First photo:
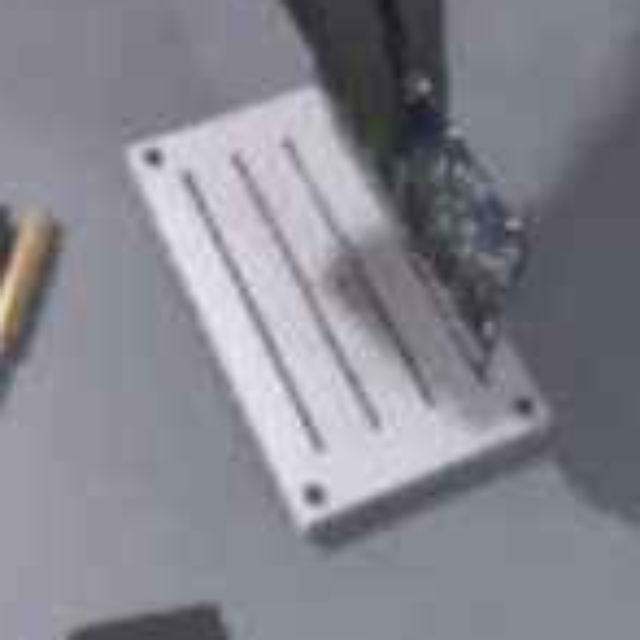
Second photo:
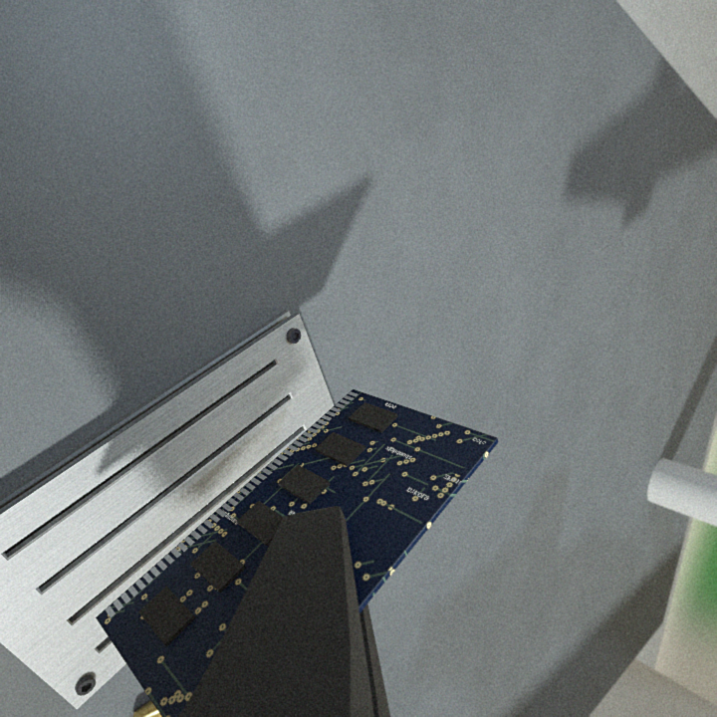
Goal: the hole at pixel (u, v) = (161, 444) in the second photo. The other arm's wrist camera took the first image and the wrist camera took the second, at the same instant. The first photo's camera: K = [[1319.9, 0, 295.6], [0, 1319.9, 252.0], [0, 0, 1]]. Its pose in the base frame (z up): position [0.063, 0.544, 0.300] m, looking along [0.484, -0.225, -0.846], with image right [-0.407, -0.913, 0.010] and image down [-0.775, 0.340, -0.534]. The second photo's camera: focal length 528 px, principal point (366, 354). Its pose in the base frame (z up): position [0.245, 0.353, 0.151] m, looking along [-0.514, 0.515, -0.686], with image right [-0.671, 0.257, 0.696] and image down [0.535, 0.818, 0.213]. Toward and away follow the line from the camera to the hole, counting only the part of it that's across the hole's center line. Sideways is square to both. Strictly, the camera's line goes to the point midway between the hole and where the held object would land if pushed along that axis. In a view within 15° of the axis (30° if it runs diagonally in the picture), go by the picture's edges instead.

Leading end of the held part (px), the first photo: (393, 218)
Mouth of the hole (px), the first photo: (405, 243)
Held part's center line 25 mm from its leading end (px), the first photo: (404, 157)
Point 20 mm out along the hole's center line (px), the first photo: (411, 200)
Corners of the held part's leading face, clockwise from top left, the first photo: (315, 91), (320, 89), (482, 361), (476, 363)
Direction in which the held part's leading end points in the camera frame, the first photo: [-0.04, 0.52, 0.85]
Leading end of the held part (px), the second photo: (245, 486)
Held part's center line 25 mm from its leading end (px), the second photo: (302, 523)
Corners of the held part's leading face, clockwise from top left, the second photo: (103, 609), (347, 392), (349, 396), (107, 613)
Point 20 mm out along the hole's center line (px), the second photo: (193, 469)
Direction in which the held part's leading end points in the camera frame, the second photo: [-0.71, -0.19, 0.68]
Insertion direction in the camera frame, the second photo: [-0.70, -0.21, 0.69]
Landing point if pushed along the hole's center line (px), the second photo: (196, 451)
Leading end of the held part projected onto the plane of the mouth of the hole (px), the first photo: (386, 278)
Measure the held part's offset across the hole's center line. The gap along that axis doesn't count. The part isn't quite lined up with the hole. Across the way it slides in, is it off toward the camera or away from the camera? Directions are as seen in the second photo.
away
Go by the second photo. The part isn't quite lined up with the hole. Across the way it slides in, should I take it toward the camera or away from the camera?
toward
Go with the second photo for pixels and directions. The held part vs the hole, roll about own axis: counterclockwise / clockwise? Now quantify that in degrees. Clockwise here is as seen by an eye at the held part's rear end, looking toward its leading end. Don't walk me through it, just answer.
1° counterclockwise
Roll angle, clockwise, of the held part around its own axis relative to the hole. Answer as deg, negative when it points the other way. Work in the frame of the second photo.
-1
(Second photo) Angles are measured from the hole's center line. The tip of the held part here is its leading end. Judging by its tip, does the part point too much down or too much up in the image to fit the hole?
down
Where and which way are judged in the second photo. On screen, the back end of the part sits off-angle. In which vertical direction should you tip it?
Down
